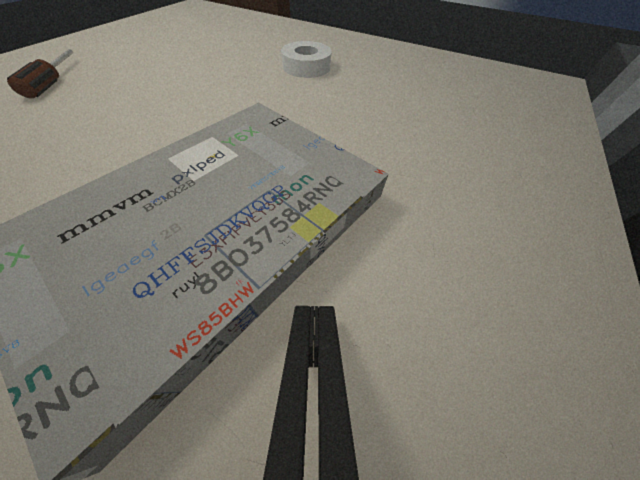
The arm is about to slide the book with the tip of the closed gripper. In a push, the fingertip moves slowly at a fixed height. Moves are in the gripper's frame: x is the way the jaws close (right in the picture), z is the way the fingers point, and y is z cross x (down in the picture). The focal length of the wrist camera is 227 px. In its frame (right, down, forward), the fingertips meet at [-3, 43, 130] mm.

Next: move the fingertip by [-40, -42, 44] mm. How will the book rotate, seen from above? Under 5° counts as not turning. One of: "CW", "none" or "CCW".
CCW

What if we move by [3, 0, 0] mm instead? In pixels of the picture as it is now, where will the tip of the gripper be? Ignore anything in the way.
[320, 314]
